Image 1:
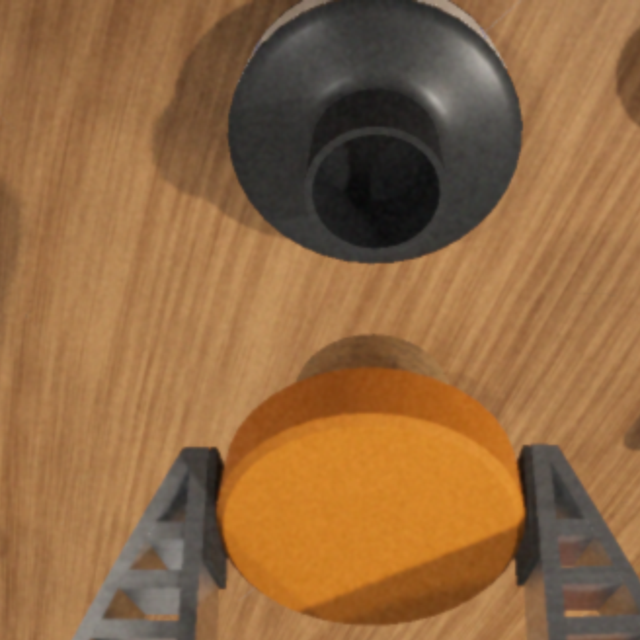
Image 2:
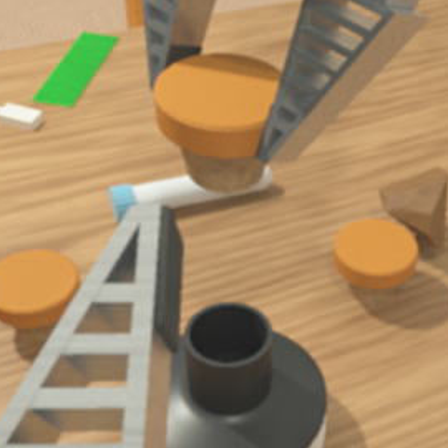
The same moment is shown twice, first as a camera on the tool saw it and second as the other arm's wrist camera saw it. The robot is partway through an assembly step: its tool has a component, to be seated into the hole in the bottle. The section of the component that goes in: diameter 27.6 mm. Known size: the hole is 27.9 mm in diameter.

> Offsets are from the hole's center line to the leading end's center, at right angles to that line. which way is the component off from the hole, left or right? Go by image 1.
left
